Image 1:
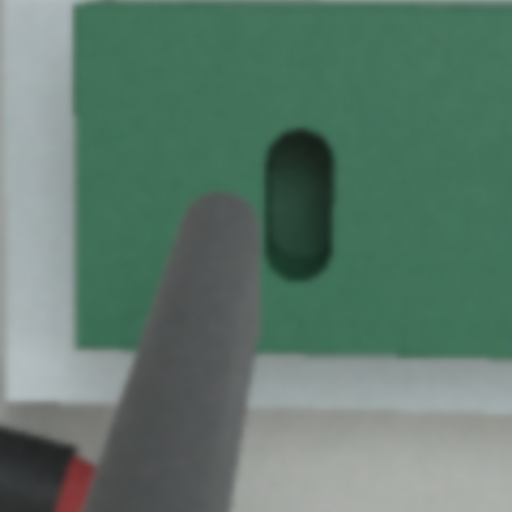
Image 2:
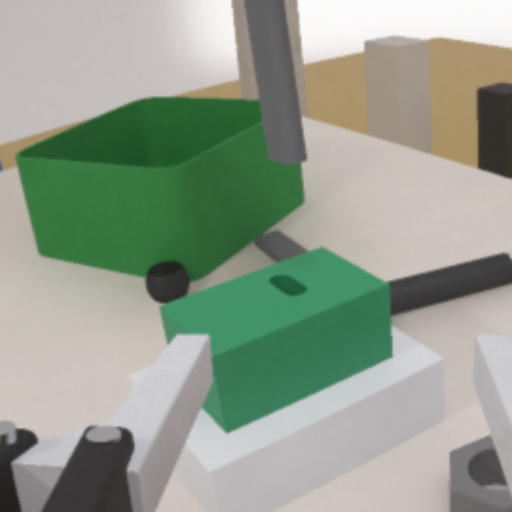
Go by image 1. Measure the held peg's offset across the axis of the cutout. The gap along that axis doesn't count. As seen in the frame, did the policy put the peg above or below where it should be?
Below
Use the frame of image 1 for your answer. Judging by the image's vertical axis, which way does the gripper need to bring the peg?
Up
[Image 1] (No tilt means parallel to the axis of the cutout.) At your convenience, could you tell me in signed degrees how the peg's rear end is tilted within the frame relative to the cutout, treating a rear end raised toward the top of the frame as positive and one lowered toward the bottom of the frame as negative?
-6°
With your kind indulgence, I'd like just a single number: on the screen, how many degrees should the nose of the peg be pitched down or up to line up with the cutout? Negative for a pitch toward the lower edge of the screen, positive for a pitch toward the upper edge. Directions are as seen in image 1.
-6°
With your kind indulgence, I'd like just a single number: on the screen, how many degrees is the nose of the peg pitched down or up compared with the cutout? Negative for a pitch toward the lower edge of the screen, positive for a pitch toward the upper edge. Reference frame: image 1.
+6°
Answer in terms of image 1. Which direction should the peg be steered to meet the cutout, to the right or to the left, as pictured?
It should be steered to the right.
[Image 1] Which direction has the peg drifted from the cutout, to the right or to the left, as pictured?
It has drifted to the left.
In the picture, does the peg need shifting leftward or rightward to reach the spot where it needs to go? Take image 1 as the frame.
It needs shifting rightward.
